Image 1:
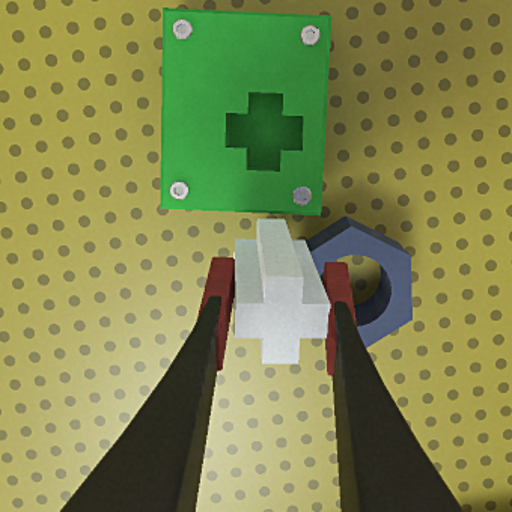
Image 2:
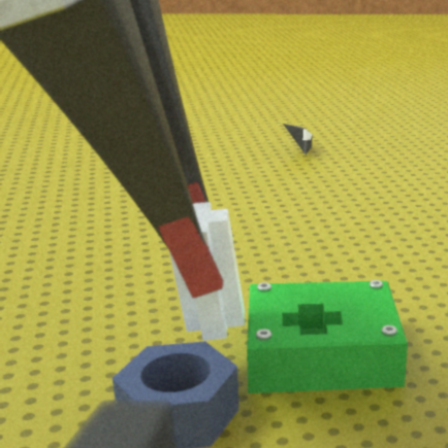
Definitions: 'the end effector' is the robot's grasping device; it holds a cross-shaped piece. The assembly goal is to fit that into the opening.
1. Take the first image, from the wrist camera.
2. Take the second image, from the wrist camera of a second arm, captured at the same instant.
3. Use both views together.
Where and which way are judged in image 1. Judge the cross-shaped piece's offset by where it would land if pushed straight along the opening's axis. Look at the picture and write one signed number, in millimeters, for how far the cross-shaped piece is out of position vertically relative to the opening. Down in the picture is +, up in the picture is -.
+32 mm
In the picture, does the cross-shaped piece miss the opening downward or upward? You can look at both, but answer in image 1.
It misses downward in the picture.
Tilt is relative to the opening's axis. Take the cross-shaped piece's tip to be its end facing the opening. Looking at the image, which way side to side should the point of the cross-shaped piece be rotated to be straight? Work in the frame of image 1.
Right
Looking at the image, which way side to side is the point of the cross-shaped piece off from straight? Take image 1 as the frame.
Left
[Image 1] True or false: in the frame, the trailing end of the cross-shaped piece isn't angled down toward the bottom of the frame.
False
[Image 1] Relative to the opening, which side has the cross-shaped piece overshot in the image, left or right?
Right
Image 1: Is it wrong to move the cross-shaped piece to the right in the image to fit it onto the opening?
Yes
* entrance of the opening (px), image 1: (264, 132)
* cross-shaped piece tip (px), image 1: (269, 252)
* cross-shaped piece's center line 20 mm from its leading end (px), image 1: (275, 281)
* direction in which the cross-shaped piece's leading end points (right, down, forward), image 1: [-0.09, -0.24, 0.97]
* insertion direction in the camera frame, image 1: [0.00, -0.14, 0.99]
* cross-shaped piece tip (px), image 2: (216, 321)
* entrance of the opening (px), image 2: (312, 318)
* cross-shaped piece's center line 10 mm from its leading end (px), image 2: (211, 297)
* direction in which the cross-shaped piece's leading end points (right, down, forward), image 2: [0.04, 0.86, 0.51]
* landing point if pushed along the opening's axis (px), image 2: (216, 325)
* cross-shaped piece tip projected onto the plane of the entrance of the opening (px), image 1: (269, 251)
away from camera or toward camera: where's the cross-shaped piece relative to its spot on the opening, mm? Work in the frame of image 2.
toward camera, 2 mm
